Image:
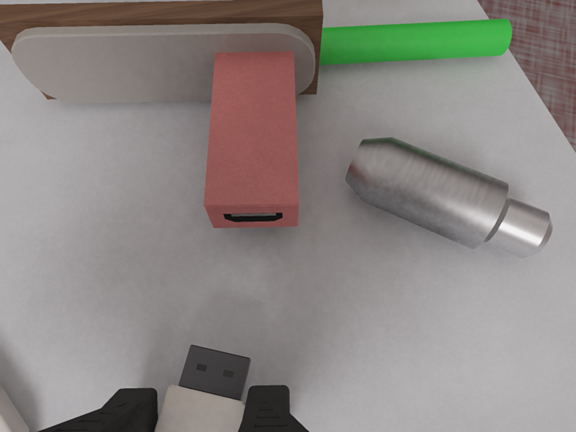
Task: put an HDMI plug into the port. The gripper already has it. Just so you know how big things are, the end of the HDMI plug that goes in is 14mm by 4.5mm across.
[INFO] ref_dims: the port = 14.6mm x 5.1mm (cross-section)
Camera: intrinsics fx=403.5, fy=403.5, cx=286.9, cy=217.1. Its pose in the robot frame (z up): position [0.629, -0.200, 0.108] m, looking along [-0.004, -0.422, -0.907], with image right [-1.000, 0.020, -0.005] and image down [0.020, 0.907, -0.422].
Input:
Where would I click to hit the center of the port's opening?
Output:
(253, 217)
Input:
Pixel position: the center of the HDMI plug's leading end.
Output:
(221, 352)
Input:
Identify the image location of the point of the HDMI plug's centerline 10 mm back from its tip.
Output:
(209, 398)
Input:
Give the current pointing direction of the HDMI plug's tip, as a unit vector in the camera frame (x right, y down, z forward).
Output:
[0.21, -0.89, 0.41]
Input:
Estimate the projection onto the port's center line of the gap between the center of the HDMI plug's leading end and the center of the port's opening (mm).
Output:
32 mm
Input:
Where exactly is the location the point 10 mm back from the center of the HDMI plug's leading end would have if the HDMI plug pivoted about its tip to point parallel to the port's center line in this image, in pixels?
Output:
(219, 399)
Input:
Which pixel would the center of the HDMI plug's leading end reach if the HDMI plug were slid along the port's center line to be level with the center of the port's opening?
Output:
(227, 226)
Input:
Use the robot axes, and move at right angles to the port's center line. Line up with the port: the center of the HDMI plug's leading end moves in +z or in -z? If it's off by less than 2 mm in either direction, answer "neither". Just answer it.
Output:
+z
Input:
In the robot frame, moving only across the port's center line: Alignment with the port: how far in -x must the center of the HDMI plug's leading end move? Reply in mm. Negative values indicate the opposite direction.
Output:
+7
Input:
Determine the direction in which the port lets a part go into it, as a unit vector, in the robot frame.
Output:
[0.00, -1.00, 0.00]
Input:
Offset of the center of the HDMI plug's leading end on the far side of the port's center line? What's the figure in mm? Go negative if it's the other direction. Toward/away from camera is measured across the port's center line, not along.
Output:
+6
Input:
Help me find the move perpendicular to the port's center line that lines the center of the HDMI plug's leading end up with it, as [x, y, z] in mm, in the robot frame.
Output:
[-7.3, 0.0, 5.5]
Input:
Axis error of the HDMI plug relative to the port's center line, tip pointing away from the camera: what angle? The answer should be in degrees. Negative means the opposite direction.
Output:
-2
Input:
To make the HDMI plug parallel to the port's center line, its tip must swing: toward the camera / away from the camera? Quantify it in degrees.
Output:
away, 2 degrees
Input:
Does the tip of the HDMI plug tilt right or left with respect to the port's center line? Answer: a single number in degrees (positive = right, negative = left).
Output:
+13
